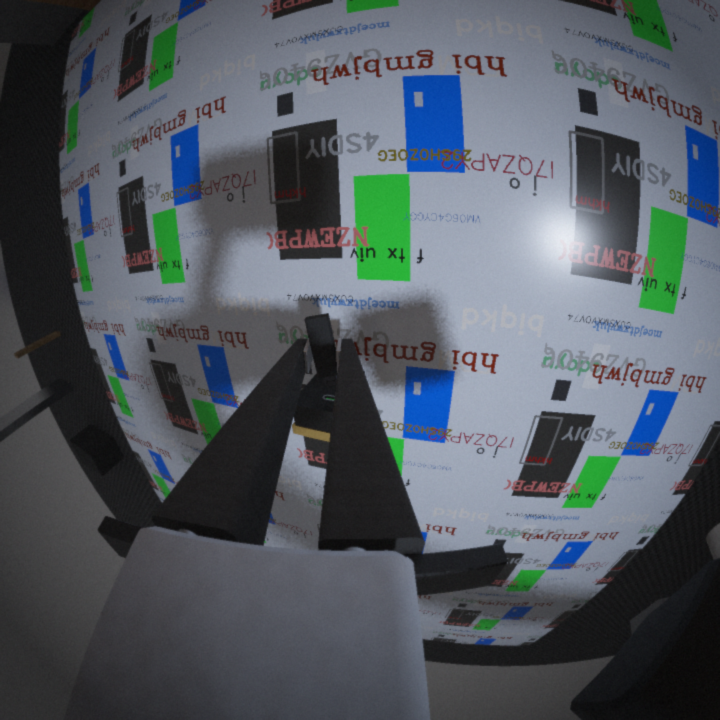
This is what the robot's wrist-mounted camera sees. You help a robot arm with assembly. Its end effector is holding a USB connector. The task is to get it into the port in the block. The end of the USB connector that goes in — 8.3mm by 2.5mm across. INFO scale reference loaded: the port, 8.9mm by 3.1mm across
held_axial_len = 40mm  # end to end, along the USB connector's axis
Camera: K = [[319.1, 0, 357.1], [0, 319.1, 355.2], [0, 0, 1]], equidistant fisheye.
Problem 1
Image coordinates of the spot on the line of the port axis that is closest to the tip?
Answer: (331, 384)
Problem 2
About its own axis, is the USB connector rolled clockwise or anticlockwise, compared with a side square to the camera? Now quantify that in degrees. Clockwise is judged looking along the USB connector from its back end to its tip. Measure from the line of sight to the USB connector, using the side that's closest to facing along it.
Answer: Unclear from this view: probably between 22 deg clockwise and 8 deg anticlockwise. A closer look or another angle would help.
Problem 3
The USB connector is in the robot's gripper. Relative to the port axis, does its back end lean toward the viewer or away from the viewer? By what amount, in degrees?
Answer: Away, 5 deg
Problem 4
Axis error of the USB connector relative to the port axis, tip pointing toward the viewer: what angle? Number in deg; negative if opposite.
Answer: 5
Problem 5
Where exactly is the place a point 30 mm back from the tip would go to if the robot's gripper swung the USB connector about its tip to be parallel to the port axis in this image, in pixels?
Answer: (329, 335)
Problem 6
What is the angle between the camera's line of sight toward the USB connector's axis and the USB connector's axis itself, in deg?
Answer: 64 deg
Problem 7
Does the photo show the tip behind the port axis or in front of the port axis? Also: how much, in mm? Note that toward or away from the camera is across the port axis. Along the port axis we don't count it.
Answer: In front, 0.7 mm
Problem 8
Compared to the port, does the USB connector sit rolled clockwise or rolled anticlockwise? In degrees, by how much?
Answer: Unclear from this view: probably between 11 deg anticlockwise and 41 deg anticlockwise. A closer look or another angle would help.
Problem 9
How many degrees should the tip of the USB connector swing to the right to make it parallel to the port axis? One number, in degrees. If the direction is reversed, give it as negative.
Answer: -9
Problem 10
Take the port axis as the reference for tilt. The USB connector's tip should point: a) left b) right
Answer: a
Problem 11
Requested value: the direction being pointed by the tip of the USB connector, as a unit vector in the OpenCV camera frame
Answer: [0.17, 0.91, 0.37]
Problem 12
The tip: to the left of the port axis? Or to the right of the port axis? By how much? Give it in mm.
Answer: Right, 0.3 mm
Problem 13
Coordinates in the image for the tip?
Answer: (331, 385)
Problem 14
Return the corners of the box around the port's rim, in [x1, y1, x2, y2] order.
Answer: [324, 395, 339, 400]
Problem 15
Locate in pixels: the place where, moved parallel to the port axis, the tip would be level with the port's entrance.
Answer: (332, 398)
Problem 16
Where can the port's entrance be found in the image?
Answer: (331, 398)
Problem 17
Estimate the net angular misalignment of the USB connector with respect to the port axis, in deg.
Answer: 10 deg
